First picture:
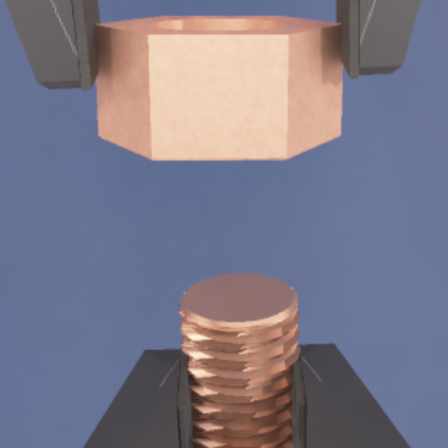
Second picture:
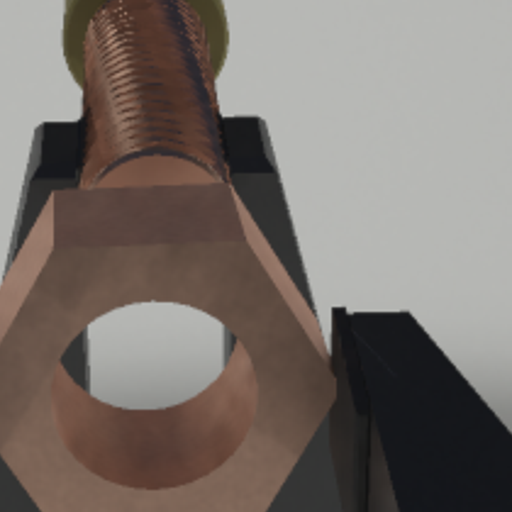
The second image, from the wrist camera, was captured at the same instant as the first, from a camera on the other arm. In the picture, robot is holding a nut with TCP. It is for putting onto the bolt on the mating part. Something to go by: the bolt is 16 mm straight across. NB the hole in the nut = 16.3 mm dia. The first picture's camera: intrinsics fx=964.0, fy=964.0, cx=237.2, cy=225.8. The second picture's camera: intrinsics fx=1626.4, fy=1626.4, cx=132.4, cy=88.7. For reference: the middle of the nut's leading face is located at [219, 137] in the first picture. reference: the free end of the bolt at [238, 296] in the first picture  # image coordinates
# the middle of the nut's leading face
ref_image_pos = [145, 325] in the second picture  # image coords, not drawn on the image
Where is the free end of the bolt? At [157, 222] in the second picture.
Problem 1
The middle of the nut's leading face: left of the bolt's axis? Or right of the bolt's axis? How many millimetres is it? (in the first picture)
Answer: left, 1.7 mm
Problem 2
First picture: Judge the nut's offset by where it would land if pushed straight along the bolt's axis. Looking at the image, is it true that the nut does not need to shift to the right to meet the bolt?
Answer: No
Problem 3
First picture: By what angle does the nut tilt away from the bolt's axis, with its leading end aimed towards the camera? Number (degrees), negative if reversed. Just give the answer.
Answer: 5
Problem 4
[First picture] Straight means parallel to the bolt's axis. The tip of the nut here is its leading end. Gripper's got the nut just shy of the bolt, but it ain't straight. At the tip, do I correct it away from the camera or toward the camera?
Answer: Away
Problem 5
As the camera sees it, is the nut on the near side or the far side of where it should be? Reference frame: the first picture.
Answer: the far side
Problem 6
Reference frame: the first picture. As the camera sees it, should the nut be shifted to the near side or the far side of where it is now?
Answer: the near side
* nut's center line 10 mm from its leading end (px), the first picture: [219, 54]
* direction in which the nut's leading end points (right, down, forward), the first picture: [0.00, 0.96, 0.29]
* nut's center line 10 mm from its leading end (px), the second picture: [151, 376]
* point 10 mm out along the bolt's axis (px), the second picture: [160, 269]
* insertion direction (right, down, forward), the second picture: [-0.01, -0.36, 0.93]
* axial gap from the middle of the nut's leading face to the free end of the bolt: 21.3 mm
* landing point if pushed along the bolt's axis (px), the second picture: [140, 217]
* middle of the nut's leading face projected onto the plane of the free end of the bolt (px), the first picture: [226, 294]
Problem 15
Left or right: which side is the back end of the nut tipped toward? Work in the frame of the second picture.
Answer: Right
